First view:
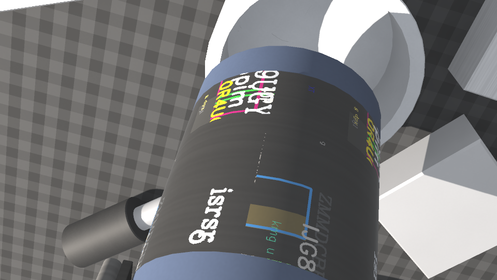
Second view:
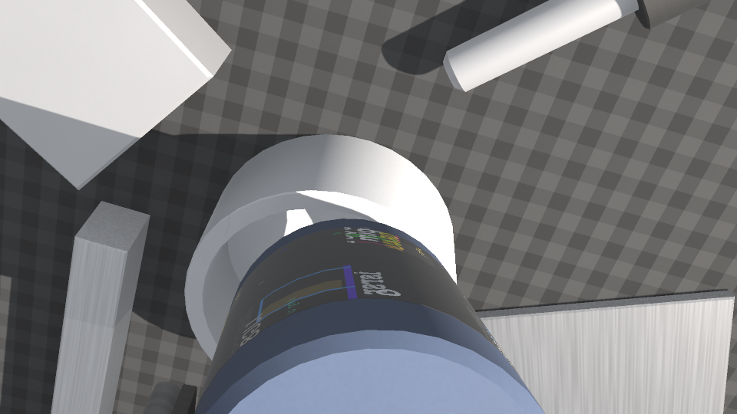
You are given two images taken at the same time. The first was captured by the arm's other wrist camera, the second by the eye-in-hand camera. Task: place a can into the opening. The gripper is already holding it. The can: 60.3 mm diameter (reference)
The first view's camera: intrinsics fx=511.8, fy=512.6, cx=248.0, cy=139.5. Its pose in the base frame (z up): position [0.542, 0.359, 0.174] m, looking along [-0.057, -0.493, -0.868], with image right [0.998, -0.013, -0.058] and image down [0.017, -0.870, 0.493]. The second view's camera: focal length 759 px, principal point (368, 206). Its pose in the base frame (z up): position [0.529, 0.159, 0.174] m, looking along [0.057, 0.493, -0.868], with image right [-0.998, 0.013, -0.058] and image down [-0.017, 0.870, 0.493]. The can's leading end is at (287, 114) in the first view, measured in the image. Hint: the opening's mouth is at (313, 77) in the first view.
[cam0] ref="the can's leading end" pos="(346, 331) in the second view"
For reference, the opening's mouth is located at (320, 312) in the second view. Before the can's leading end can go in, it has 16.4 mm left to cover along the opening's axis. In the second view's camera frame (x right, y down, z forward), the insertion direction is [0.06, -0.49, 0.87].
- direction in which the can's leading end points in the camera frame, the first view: [0.18, -0.75, 0.64]
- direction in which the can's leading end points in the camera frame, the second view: [-0.08, -0.18, 0.98]
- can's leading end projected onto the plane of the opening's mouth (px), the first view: (287, 93)
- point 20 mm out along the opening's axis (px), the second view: (311, 359)
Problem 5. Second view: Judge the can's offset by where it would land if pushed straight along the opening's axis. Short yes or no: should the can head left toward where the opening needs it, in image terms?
Yes
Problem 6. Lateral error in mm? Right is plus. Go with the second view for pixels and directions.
7.8 mm
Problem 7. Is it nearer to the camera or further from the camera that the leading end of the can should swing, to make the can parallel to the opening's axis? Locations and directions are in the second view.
nearer
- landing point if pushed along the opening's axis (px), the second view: (351, 294)
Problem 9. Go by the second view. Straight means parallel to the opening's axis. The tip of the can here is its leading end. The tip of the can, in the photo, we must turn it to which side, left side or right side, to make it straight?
right
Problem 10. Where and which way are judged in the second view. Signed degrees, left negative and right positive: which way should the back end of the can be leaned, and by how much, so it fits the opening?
-4.6°
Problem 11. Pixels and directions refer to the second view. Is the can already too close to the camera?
Yes
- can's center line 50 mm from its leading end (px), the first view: (263, 246)
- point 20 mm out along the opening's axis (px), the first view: (316, 101)
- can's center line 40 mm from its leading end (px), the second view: (356, 397)
